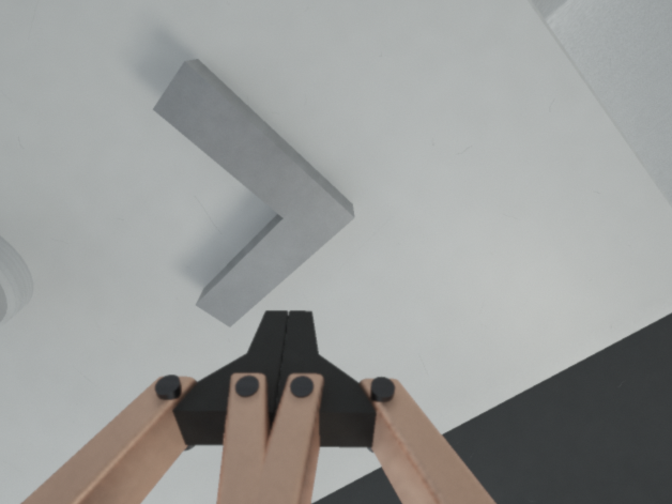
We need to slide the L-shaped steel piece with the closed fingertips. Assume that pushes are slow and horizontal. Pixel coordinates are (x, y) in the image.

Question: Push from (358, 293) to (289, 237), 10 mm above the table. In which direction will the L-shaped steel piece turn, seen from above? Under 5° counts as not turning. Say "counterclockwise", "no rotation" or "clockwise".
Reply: no rotation
